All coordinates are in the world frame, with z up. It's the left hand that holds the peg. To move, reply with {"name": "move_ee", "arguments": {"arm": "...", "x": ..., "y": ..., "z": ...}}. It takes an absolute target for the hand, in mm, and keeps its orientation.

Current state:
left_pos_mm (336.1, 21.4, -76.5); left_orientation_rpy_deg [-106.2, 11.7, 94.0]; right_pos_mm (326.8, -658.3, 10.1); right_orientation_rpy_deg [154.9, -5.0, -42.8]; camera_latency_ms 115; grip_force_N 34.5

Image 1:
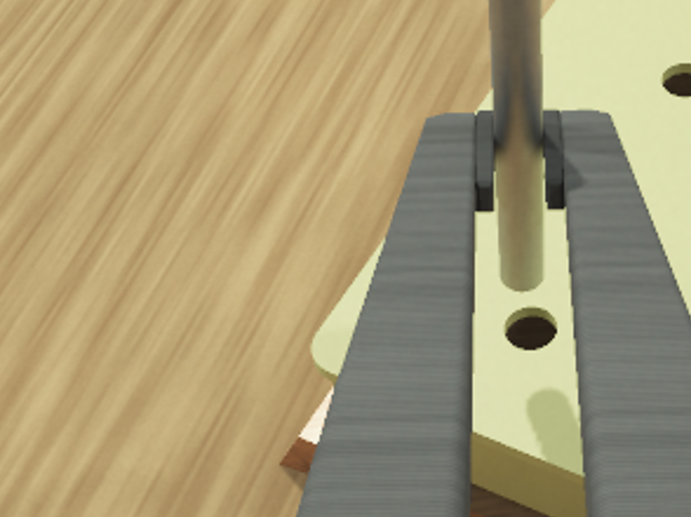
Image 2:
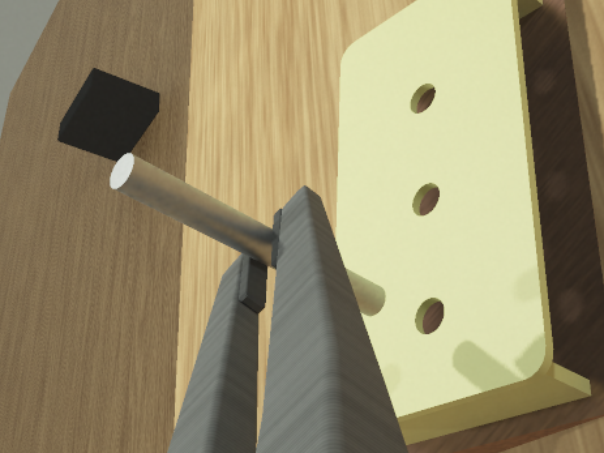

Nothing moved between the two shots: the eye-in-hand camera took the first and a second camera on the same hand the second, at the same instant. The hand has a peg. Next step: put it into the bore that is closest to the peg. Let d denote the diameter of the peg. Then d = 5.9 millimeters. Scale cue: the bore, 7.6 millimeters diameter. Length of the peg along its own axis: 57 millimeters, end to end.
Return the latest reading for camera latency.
115 ms
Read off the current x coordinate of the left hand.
336.1
